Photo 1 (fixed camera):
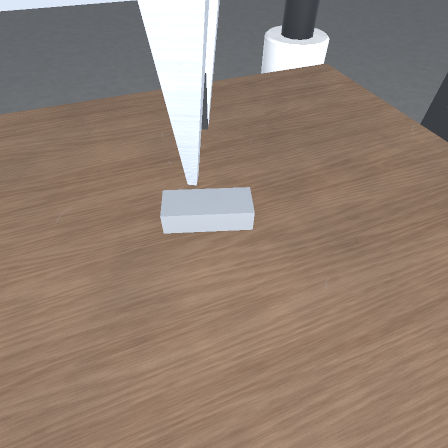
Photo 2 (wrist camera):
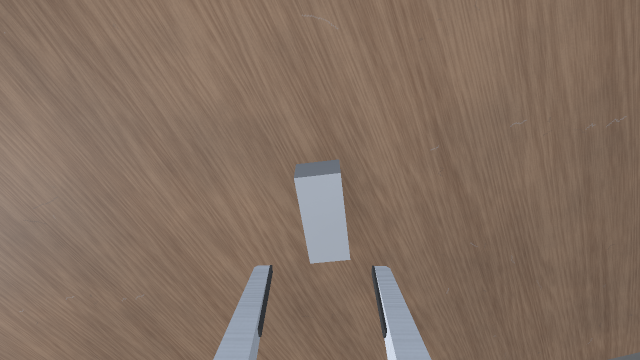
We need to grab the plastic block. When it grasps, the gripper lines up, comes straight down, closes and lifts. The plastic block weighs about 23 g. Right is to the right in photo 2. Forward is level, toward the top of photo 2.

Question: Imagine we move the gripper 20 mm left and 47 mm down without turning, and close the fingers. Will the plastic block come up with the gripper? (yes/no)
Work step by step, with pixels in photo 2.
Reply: Open fingertips: (249, 211) and (327, 211)
Their height above the table: 10 mm
Way in: a finger hits the plastic block at (328, 215).
Answer: no

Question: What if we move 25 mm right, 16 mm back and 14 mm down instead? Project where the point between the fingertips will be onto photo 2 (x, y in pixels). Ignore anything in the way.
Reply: (368, 271)

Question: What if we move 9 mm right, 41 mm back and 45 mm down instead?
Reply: (335, 265)
